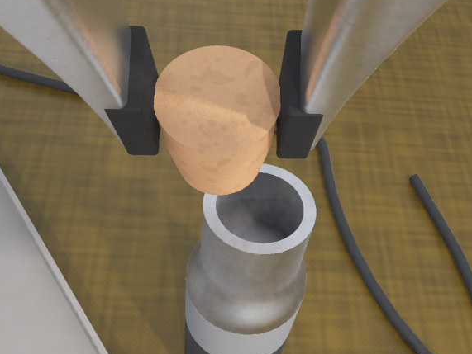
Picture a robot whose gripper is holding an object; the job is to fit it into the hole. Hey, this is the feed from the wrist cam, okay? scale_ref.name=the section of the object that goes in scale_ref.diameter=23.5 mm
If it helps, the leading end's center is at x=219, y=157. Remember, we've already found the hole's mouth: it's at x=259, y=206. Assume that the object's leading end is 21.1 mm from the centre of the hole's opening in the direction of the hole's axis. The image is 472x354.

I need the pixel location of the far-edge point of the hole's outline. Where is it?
x=263, y=172
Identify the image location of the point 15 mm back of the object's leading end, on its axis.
x=218, y=119
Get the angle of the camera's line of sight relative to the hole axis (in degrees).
37.9
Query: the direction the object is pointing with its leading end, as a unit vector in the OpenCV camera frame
[-0.01, 0.35, 0.94]
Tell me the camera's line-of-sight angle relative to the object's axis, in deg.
31.0
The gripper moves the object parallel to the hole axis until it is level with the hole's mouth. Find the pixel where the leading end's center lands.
x=215, y=211
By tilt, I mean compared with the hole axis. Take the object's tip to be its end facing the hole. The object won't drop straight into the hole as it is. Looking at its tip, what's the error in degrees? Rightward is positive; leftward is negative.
+2.7°
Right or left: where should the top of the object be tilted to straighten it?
right
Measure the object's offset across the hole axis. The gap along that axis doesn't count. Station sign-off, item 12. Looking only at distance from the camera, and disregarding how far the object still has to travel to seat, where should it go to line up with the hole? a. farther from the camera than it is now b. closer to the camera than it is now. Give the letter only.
a
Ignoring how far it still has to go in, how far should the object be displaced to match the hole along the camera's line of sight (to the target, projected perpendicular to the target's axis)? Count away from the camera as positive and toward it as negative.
+4 mm
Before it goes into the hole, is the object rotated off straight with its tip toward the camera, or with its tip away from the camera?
It's rotated with its tip away from the camera.
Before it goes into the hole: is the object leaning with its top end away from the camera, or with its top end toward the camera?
toward
